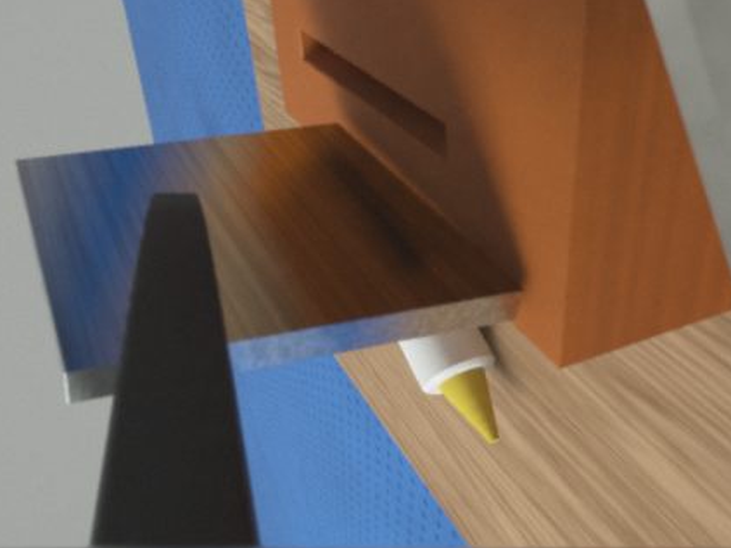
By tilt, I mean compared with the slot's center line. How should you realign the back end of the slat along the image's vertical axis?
Tilt it down

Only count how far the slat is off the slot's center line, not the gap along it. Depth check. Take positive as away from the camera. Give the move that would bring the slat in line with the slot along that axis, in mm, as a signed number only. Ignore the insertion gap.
+13

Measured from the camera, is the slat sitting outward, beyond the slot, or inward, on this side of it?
Inward

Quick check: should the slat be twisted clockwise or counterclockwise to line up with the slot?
counterclockwise

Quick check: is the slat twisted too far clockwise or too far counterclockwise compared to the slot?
clockwise

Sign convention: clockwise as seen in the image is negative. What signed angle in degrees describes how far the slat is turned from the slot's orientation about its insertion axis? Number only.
-3

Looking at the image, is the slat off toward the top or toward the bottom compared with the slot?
It's off toward the bottom of the image.

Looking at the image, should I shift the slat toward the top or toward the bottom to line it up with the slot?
Shift it toward the top of the image.

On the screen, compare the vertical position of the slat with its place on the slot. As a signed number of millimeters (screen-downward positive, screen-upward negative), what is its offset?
+22 mm

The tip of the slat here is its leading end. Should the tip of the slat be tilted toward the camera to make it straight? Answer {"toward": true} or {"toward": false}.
{"toward": true}

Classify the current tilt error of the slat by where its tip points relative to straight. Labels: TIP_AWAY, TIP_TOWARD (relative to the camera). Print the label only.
TIP_AWAY

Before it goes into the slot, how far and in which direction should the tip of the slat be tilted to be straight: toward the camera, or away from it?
7° toward the camera
